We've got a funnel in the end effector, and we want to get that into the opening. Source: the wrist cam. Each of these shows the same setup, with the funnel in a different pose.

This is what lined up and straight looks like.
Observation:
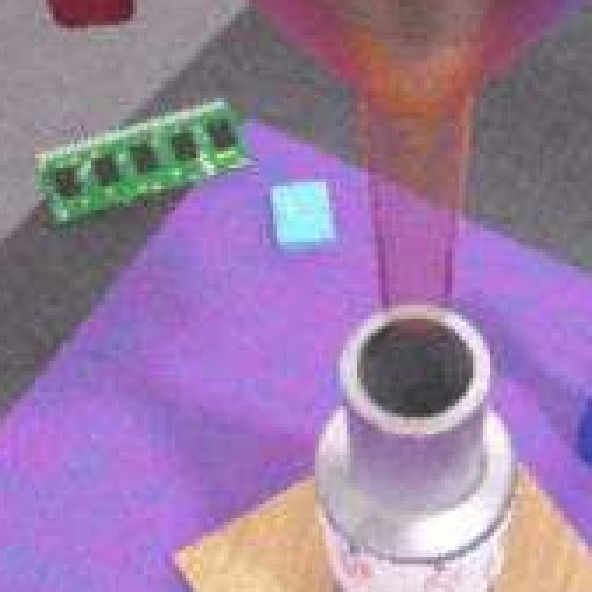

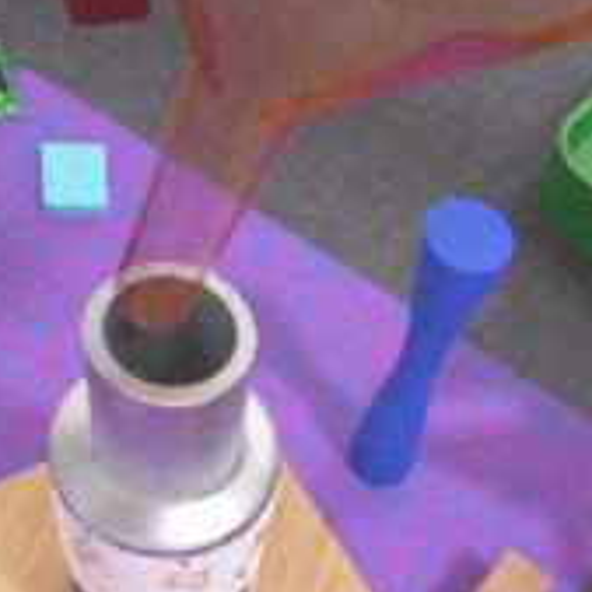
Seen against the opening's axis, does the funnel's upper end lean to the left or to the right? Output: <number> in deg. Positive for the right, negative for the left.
15
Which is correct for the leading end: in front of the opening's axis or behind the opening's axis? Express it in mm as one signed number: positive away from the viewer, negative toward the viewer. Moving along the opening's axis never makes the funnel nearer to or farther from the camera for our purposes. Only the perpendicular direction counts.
1
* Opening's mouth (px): (171, 330)
